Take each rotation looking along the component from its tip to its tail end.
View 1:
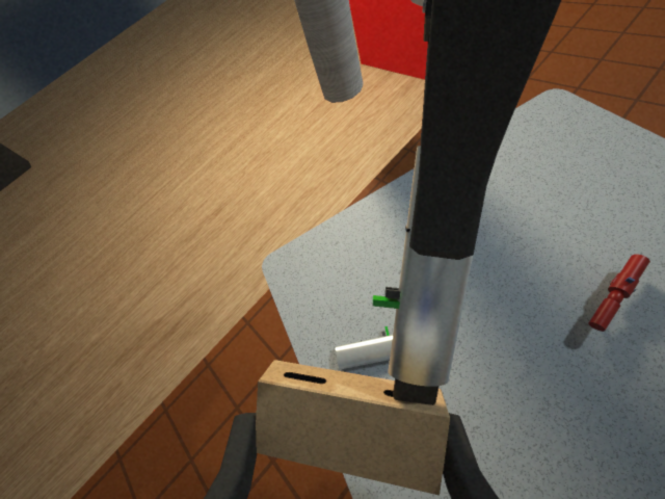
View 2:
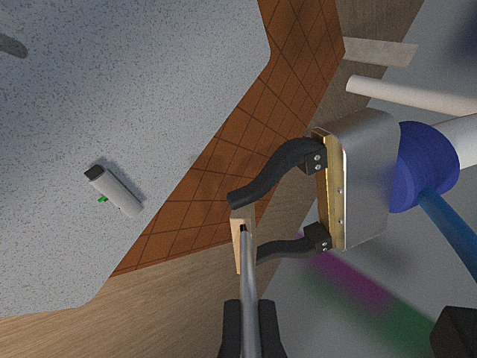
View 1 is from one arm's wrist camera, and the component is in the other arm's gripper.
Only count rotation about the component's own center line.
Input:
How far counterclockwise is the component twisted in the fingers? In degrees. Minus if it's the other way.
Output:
-8.8

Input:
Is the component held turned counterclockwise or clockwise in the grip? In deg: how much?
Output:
clockwise, 8.8 deg
